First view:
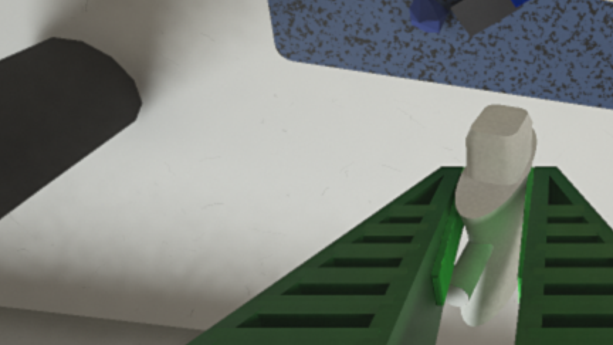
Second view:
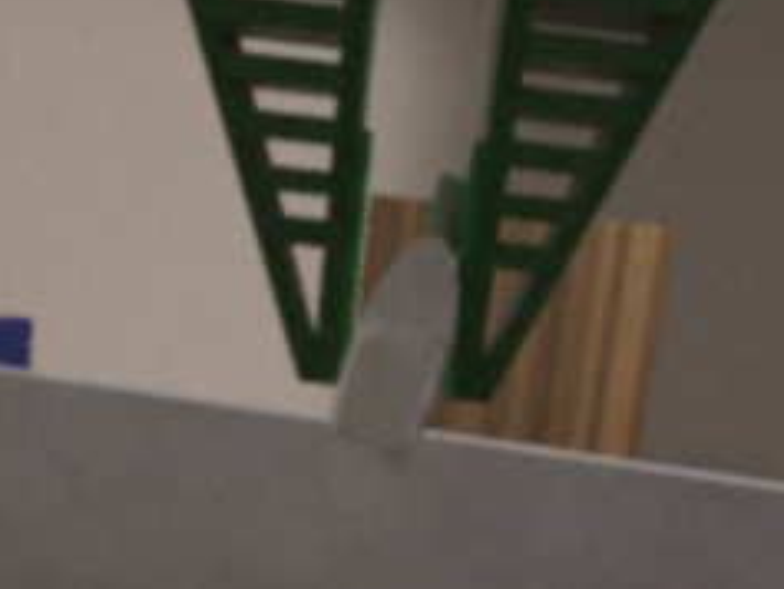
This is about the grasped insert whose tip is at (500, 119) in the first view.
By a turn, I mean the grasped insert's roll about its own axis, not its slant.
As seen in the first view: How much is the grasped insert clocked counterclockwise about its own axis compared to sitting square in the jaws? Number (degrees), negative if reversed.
-11.5
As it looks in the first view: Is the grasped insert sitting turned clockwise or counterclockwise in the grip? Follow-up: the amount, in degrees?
11.5° clockwise
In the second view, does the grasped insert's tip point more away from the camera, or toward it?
toward
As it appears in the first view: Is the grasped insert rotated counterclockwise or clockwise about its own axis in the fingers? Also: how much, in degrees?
11.5° clockwise
